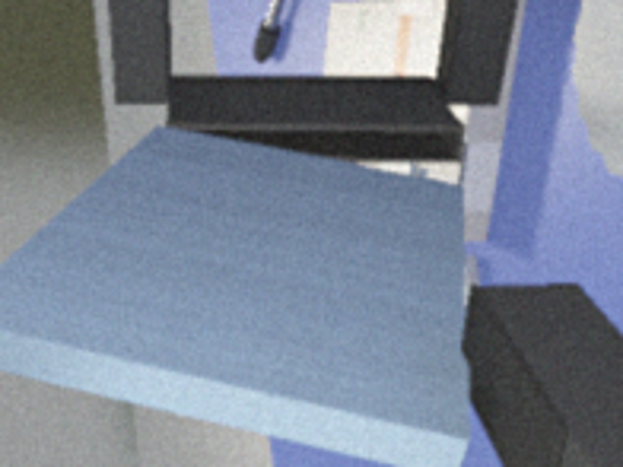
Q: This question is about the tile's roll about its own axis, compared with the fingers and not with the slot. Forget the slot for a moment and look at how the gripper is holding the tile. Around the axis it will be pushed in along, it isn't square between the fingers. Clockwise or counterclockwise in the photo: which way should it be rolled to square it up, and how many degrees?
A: counterclockwise, 8.4 degrees

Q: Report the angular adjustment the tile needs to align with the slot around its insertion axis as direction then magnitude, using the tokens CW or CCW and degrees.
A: CCW 6.9

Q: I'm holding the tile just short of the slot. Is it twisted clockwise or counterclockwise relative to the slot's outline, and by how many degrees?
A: Clockwise, 6.9 degrees.

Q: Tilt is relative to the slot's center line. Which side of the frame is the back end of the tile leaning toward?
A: Left

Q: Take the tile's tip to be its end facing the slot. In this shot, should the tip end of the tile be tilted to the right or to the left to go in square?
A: It should be tilted to the left.

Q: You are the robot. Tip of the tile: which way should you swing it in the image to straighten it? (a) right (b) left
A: b

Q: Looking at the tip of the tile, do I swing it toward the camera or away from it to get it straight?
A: Toward

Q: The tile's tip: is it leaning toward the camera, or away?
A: away

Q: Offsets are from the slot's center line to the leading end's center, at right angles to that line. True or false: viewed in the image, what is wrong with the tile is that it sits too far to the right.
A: False

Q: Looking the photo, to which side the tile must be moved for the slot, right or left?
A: Right

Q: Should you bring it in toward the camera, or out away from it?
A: Out away from it
